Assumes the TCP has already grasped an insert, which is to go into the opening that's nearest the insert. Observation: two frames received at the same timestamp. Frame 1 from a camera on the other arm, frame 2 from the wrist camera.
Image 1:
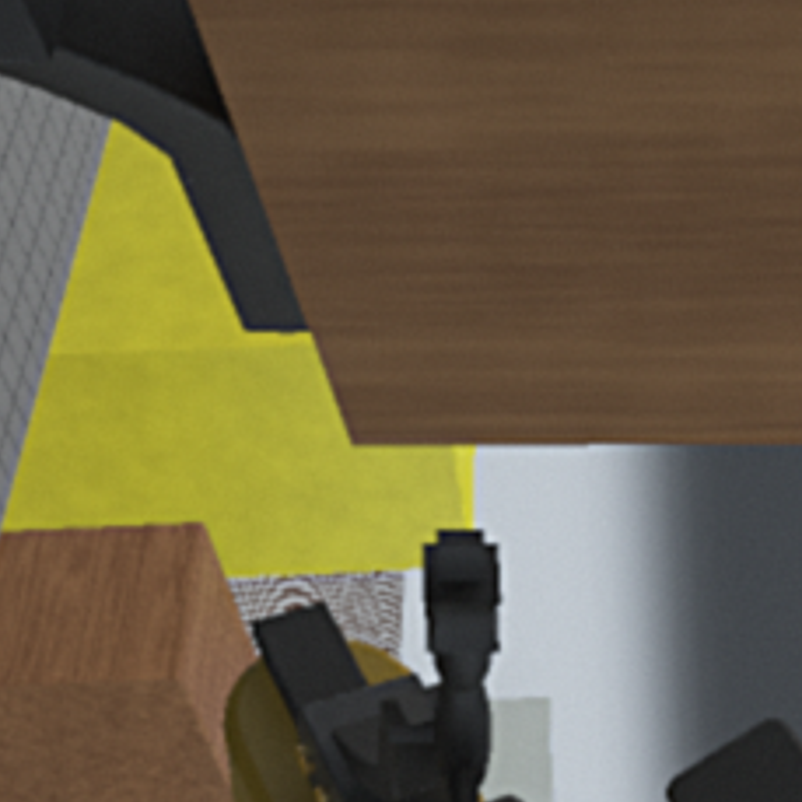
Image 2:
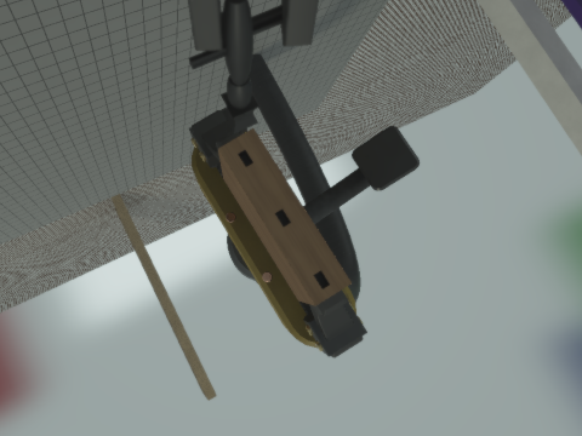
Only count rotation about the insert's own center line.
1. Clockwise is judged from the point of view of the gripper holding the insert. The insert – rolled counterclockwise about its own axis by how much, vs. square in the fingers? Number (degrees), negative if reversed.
+23
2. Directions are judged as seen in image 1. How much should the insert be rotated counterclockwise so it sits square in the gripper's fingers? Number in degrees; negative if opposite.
+23
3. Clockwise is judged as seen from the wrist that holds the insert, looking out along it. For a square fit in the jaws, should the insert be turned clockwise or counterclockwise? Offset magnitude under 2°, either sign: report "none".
clockwise
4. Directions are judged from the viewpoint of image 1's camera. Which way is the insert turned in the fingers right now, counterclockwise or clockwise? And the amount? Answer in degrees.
23° clockwise
